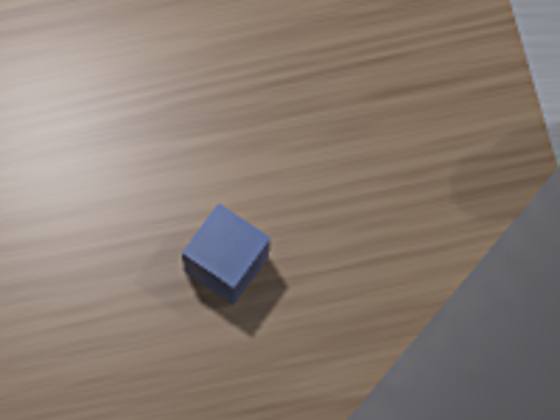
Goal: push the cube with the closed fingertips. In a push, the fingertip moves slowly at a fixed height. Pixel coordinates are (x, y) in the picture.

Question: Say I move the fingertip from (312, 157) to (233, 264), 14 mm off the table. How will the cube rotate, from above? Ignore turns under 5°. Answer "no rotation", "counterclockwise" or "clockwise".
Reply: clockwise

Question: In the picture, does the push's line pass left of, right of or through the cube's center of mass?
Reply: Right of it

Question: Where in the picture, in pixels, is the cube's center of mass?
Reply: (226, 254)

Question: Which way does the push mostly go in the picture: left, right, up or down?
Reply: down
